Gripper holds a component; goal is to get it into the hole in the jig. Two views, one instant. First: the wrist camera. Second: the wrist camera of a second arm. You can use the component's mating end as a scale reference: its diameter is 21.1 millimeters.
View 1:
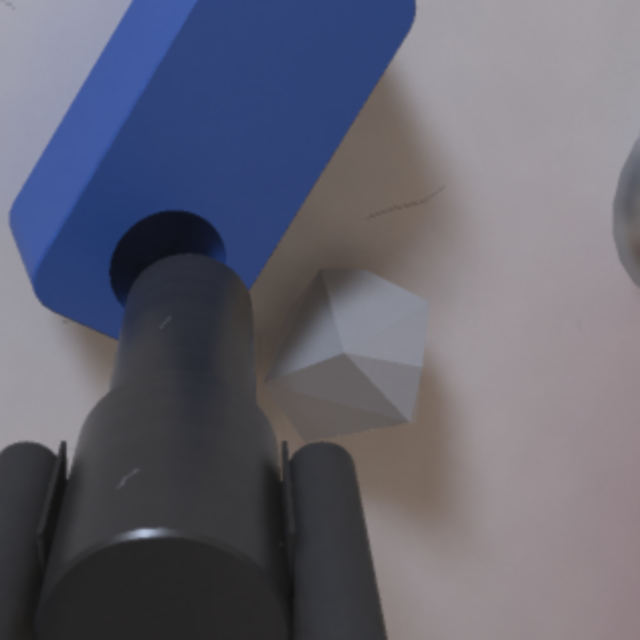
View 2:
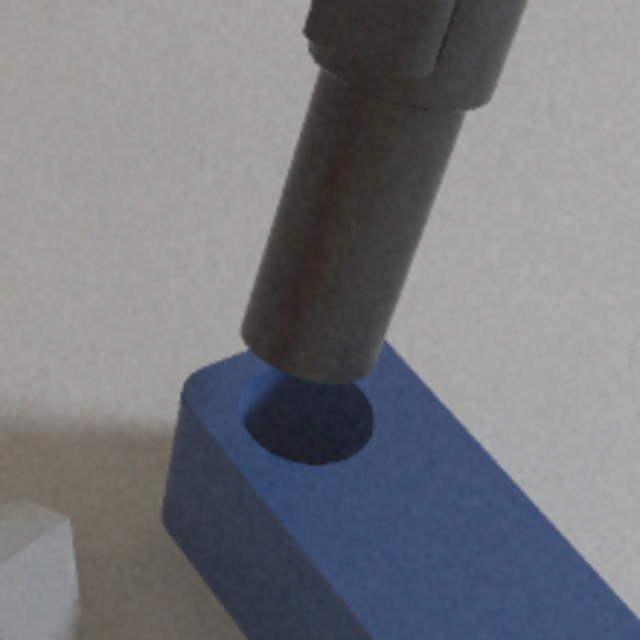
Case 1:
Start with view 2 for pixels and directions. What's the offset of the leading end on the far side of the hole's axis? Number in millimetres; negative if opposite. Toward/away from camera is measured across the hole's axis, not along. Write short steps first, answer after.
View 2: leading end at (307, 345), hole at (307, 413)
View 1: leading end at (189, 313), hole at (168, 267)
Let g be the gap along the axis, d the offset away from view 2's camera, and s the offset to the right in view 2
s ≈ -2.5 mm
In view 2 it looks 10.0 mm out along the axis: 0.68 g + 0.73 d = 10.0
In view 1 it looks -1.5 mm across the axis (right is positive): -0.95 d + 0.31 s = -1.5
Solving: g = 13.9 mm, d = 0.8 mm
Final answer: 0.8
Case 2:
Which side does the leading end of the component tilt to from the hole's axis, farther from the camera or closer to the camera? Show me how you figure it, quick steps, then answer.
If it were straight, the component would be seen about 45° from end-on
It's seen about 62° from end-on
Its rear end leans 62 - 45 = 17° farther from the camera, so its leading end points closer to the camera
Final answer: Closer
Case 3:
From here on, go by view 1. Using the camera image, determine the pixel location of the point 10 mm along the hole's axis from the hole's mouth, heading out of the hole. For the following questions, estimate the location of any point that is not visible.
(184, 289)
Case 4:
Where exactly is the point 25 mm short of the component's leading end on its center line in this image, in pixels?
(183, 386)
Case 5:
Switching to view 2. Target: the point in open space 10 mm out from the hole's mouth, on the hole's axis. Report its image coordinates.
(318, 370)
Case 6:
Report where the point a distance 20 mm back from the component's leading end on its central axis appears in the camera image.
(346, 228)
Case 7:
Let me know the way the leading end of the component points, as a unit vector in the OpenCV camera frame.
[-0.19, 0.79, 0.58]
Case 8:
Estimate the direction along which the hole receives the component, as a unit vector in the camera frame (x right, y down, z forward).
[-0.05, 0.62, 0.79]
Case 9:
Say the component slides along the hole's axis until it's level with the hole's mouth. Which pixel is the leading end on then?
(292, 406)
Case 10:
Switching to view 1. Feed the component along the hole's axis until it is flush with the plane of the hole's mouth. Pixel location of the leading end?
(167, 280)
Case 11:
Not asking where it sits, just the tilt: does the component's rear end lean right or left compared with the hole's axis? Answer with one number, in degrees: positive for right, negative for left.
-18
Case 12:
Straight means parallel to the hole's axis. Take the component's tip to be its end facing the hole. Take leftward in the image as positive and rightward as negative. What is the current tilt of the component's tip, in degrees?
-18°
